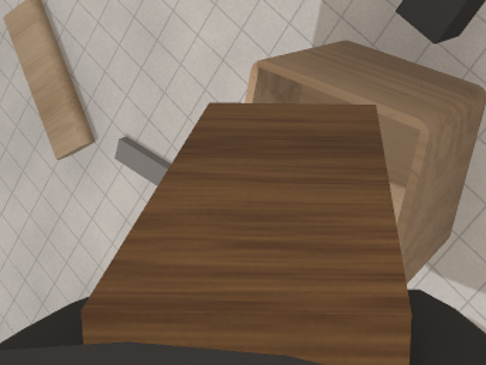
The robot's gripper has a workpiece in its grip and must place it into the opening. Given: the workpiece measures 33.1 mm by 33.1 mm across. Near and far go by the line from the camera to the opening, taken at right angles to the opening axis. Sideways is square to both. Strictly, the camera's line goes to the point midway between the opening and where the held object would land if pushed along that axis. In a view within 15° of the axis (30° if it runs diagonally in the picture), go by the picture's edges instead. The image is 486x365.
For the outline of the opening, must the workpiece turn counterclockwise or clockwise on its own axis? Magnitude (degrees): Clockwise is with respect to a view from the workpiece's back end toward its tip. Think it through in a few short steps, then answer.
Across its tip, its midline runs from (211, 180) to (374, 182)
Matched to the opening, that would run from (212, 165) to (372, 197)
So it's rolled about 11° counterclockwise
So: 11 deg clockwise

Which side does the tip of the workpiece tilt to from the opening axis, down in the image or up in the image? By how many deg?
20 deg up

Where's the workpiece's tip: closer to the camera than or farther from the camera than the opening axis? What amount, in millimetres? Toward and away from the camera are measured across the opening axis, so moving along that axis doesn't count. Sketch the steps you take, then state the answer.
Tip at (292, 181), opening at (315, 182)
Gap along the axis ≈ 10.6 mm
Pushed straight in, it lands at (319, 167)
Its miss has a component of 9.9 px closer to the camera
Scale that way ≈ 3.79 px/mm
Offset = 9.9 / 3.79 = 2.6 mm
So: 2.6 mm closer

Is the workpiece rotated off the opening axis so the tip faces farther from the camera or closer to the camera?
farther
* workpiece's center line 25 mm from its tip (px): (282, 245)
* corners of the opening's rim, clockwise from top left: (259, 67), (420, 130), (376, 305), (228, 226)
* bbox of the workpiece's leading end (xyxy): [209, 102, 376, 257]
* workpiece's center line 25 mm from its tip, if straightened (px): (213, 224)
